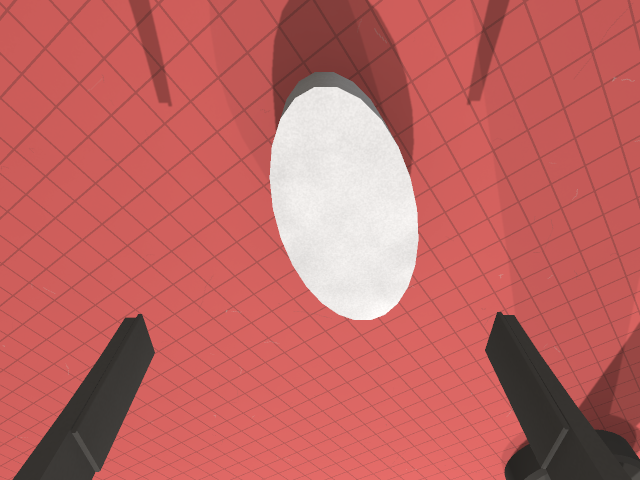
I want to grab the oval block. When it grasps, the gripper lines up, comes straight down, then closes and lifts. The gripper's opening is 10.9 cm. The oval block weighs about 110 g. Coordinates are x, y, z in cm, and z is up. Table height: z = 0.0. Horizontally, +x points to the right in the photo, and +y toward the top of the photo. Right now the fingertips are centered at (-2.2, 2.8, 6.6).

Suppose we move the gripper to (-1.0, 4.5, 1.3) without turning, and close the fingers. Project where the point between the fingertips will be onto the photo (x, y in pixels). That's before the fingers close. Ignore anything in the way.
(347, 208)

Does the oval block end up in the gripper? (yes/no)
yes

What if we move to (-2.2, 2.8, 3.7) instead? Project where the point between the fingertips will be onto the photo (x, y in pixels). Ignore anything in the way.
(319, 277)

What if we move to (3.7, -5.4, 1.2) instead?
(426, 366)
